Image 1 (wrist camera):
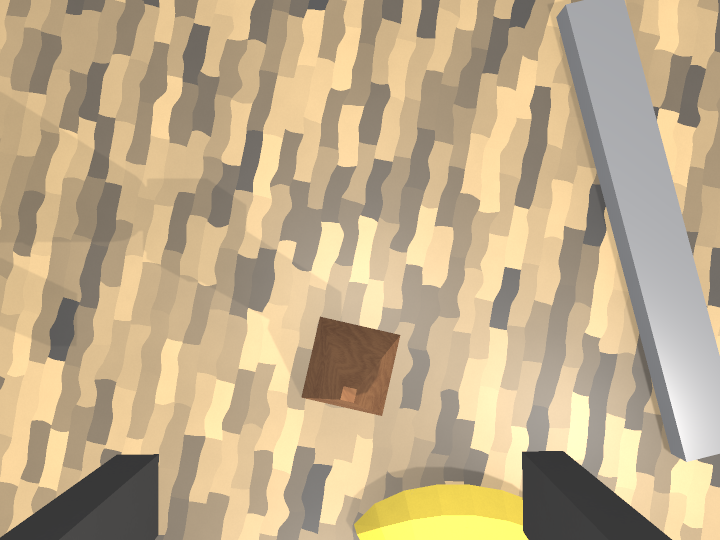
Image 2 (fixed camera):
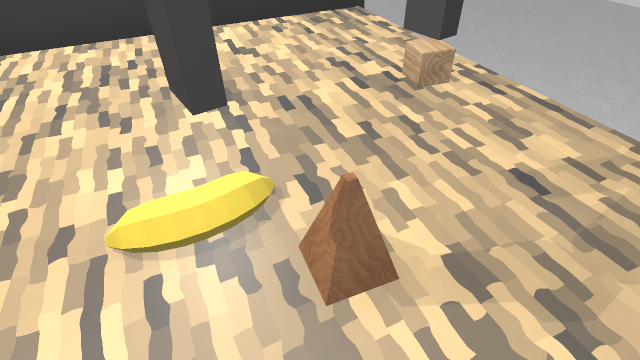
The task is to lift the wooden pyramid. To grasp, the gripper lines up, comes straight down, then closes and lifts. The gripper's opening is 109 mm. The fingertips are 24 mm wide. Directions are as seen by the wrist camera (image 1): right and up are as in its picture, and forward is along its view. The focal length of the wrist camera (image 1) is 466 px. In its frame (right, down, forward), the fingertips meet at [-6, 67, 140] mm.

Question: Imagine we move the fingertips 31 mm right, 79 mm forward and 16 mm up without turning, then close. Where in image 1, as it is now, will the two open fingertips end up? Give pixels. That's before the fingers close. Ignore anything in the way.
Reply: [297, 379] and [528, 377]

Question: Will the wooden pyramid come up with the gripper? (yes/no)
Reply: yes
